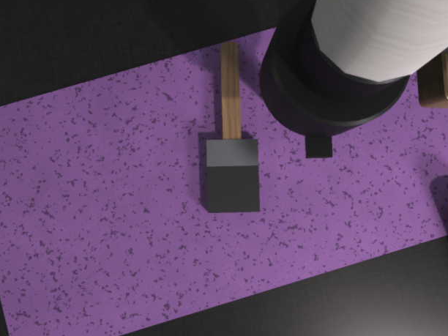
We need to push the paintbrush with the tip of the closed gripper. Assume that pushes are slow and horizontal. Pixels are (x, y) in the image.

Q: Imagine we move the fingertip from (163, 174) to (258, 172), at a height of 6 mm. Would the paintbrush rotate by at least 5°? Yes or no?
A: Yes
